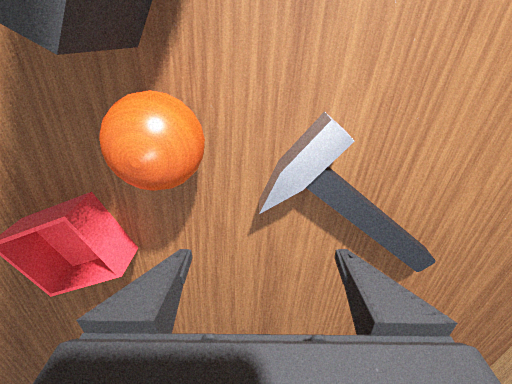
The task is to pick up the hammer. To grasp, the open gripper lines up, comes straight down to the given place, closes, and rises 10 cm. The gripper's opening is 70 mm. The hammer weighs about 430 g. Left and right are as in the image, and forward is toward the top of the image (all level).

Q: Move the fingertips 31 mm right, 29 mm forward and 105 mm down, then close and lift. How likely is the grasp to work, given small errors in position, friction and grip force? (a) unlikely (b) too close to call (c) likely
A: a

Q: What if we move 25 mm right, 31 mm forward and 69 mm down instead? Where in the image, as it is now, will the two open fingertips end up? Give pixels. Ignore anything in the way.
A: (248, 143) and (355, 142)

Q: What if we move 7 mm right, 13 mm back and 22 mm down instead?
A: (214, 242) and (333, 242)

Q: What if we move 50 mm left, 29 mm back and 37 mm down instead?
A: (136, 244) and (240, 244)

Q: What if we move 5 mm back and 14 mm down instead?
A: (199, 240) and (327, 240)

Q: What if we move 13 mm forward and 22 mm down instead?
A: (198, 206) and (329, 205)

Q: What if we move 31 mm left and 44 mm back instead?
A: (148, 307) and (269, 307)

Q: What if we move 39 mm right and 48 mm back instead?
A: (268, 313) and (389, 314)

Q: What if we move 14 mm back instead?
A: (195, 273) and (330, 273)
